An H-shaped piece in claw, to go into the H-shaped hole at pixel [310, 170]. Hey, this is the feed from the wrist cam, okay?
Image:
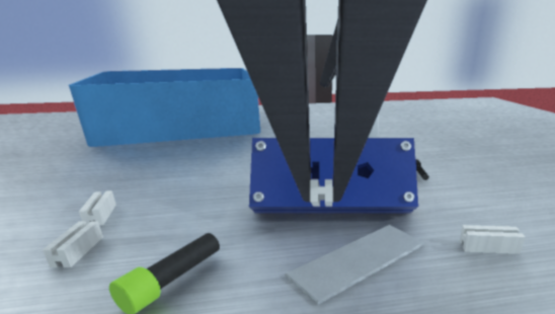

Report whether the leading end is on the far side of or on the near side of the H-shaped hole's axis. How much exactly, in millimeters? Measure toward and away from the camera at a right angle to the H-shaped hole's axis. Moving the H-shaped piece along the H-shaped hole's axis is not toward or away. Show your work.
Leading end at (322, 196), H-shaped hole at (310, 170)
Gap along the axis ≈ 12.5 mm
Pushed straight in, it lands at (322, 202)
Its miss has a component of 32.8 px to the near side
Scale that way ≈ 1.68 px/mm
Offset = 32.8 / 1.68 = 19.5 mm
So: 19.5 mm to the near side
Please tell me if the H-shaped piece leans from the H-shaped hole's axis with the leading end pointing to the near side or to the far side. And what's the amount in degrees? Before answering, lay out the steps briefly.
If it were straight, the H-shaped piece would be seen about 15° from end-on
It's seen about 6° from end-on
Its back end leans 15 - 6 = 9° to the near side, so its leading end points to the far side
So: 9 degrees to the far side
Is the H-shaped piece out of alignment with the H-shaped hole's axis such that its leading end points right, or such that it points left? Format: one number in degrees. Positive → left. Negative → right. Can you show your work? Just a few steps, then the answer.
Leading end at (322, 196)
20 mm back along its center line: (321, 192)
If it were straight, that would be at (322, 186)
The difference has a component of 1.4 px left
At about 2.12 px/mm, that's 1.4 / 2.12 = 0.7 mm
Its back end leans asin(0.7 / 20) = 2° that way, so its leading end points right
So: -2
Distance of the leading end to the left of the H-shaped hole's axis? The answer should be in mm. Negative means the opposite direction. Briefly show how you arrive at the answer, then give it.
Leading end at (322, 196), H-shaped hole at (310, 170)
Gap along the axis ≈ 12.5 mm
Pushed straight in, it lands at (322, 202)
Its miss has a component of 10.7 px right
Scale that way ≈ 1.75 px/mm
Offset = 10.7 / 1.75 = 6.1 mm
So: -6.1
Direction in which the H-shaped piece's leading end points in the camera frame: [0.02, 0.08, 1.00]
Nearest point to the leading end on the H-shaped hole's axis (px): (309, 162)
